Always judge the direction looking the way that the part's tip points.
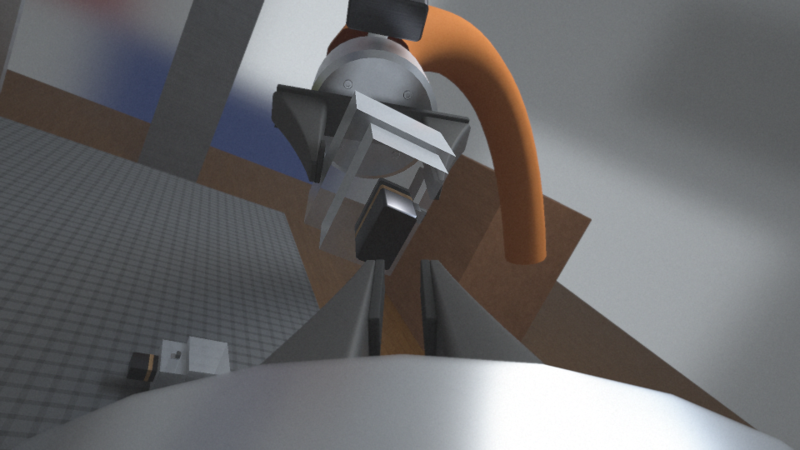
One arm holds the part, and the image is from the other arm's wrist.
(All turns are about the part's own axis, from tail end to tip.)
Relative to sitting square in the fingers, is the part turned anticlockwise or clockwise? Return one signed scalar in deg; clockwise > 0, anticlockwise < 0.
-16
